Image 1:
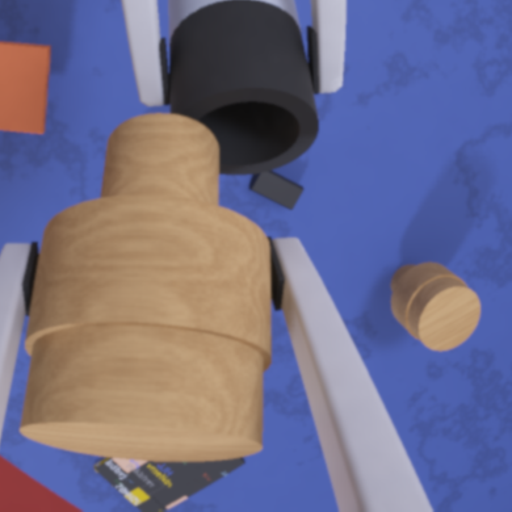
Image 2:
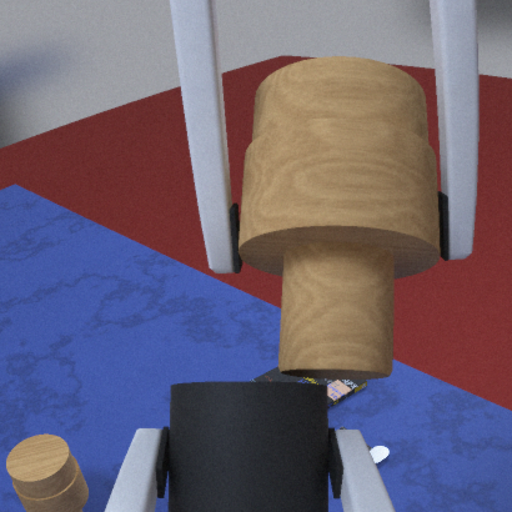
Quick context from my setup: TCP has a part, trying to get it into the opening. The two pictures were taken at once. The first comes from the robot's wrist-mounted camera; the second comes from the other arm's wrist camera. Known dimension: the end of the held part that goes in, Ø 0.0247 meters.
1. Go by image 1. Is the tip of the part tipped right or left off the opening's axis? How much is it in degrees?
3.3° right

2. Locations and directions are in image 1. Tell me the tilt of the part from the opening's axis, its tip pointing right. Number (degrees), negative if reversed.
3.3
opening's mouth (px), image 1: (245, 135)
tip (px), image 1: (163, 145)
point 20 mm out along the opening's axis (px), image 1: (252, 213)
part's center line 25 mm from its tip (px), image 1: (156, 246)
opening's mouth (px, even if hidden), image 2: (249, 387)
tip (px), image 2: (335, 374)
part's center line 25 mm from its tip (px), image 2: (338, 262)
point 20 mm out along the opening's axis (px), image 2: (249, 297)
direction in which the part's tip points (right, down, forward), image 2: [-0.07, 0.95, -0.30]
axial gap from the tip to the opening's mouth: 2.6 mm
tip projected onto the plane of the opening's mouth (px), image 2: (335, 386)
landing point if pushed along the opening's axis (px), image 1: (163, 135)
